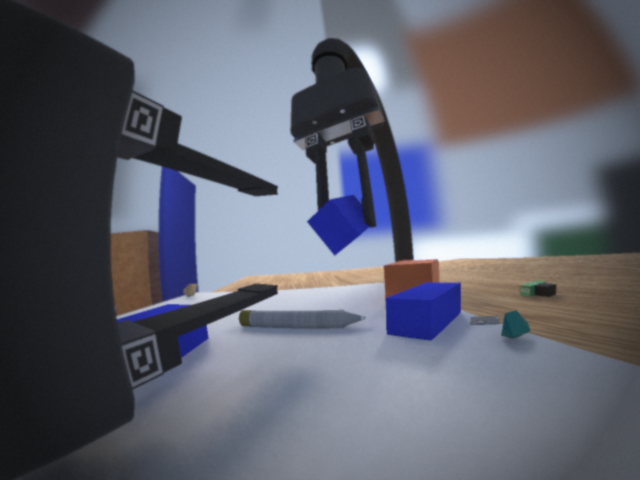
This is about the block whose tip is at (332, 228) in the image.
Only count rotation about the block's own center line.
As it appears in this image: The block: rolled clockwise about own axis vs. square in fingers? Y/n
no
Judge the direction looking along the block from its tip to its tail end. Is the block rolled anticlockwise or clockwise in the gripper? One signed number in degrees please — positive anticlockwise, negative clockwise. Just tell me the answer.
+25.9
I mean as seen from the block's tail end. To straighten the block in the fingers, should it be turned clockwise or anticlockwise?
anticlockwise
